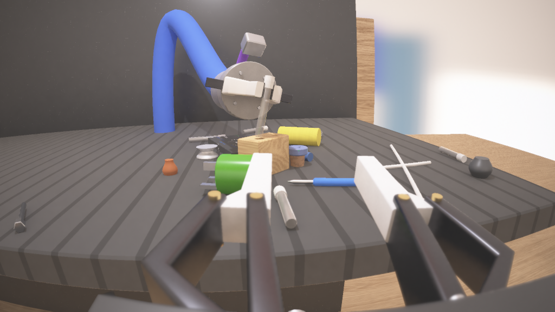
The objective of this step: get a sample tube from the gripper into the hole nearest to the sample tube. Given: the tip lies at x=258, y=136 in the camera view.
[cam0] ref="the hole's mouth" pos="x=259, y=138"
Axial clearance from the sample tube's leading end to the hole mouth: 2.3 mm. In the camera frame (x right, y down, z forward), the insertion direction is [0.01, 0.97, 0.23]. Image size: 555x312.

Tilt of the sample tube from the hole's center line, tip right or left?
Left
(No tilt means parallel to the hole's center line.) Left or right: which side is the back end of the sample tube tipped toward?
Right
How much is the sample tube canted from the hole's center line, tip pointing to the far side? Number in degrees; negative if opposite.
-5
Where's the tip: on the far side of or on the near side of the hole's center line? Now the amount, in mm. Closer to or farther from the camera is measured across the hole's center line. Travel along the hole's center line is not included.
Can't tell exactly from this view: somewhere between 12.0 mm to the near side and 15.0 mm to the far side. A closer look or another angle would help.
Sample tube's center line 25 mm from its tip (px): x=262, y=115
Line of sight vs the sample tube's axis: 85°
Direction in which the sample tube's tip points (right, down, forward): [-0.19, 0.97, 0.14]
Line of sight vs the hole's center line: 80°
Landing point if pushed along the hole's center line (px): x=258, y=138
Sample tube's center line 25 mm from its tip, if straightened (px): x=257, y=114
